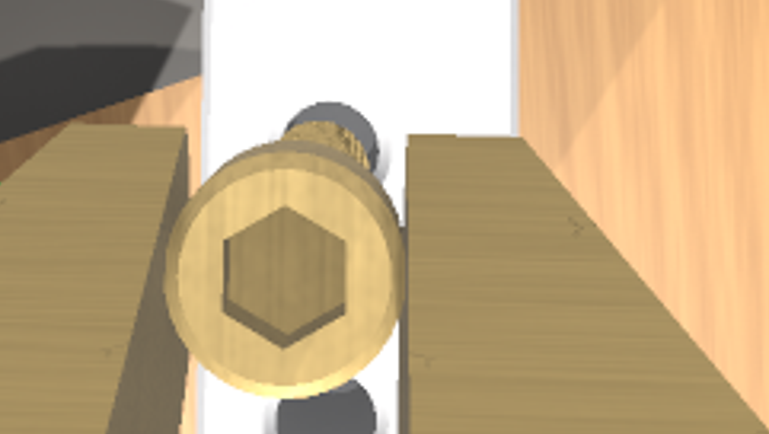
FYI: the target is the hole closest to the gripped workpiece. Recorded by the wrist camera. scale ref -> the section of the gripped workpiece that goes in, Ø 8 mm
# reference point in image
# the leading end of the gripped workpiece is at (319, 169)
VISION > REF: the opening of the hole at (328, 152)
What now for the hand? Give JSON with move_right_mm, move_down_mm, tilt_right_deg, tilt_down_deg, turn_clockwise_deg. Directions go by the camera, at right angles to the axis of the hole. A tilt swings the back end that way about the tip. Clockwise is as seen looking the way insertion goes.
{"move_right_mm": 0.4, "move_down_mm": 0.0, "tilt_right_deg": 0, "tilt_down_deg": 0, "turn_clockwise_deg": 0}
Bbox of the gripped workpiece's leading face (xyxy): [271, 121, 366, 217]
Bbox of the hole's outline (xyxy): [279, 102, 378, 202]
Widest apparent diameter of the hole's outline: 101 px
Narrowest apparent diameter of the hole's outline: 100 px
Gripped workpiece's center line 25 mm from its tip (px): (306, 210)
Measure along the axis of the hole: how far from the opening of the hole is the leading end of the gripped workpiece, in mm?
Unclear when looking along the axis: about 4 to 21 mm. A look from the side would settle it.
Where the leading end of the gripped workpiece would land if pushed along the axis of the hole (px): (324, 152)
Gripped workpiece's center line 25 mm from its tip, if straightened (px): (306, 210)
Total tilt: 0 degrees
